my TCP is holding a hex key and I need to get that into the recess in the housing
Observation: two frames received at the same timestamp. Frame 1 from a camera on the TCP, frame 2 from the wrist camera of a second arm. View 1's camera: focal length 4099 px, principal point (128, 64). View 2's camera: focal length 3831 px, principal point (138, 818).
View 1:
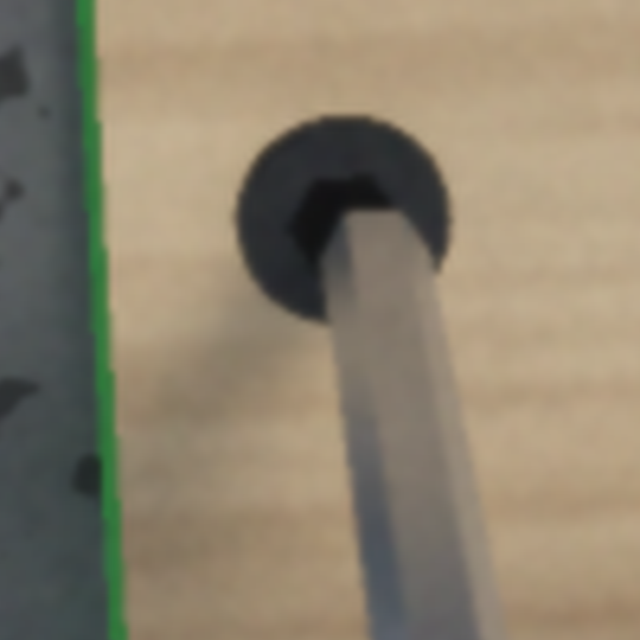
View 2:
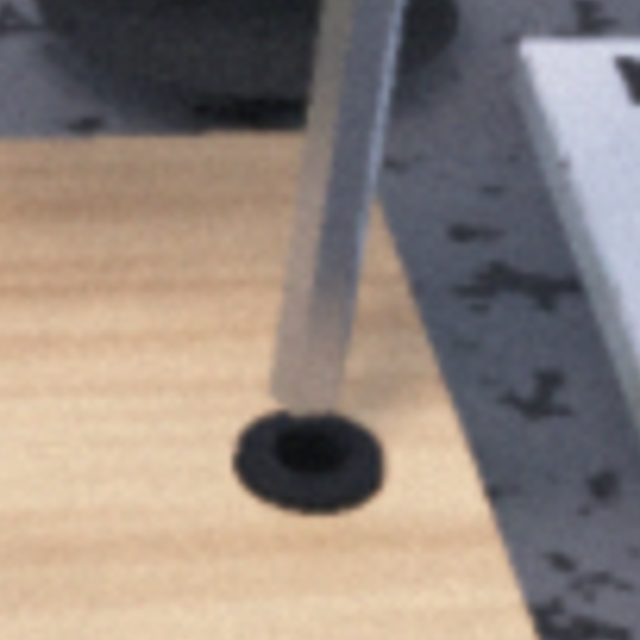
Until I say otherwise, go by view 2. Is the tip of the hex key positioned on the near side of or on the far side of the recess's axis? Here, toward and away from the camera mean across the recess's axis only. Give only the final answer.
near side
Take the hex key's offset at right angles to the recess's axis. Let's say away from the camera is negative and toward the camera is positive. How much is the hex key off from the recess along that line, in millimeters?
+1 mm
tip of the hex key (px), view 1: (374, 253)
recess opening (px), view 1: (345, 227)
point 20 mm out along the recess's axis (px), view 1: (373, 359)
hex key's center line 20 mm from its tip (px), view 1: (398, 397)
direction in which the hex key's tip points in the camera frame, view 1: [0.00, -0.30, 0.95]
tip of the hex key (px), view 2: (303, 398)
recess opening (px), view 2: (311, 450)
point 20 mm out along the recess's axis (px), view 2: (340, 235)
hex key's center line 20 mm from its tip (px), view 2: (337, 175)
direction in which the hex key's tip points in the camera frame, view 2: [-0.09, 0.73, 0.67]
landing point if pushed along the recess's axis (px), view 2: (296, 454)
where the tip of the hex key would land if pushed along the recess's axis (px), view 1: (367, 220)
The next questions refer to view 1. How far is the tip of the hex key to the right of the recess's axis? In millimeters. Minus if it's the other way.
1
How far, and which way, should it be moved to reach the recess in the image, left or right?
1 mm left
